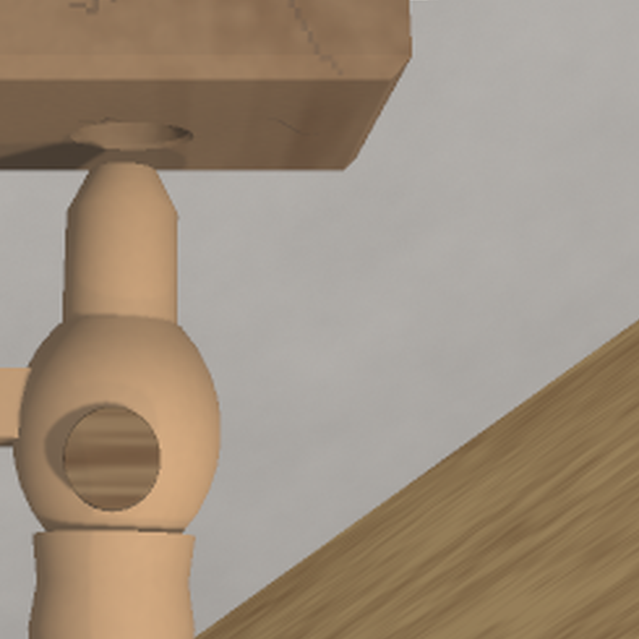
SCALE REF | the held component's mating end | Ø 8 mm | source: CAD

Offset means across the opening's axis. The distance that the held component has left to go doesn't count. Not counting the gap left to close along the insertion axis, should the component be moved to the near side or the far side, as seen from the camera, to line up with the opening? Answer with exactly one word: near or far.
far

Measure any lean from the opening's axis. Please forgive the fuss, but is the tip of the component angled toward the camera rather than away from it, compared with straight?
No

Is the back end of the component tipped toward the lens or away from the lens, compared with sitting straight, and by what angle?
Toward the lens, 4.2°

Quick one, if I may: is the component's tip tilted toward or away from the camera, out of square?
Away

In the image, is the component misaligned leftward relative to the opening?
Yes

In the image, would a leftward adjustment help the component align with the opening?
No
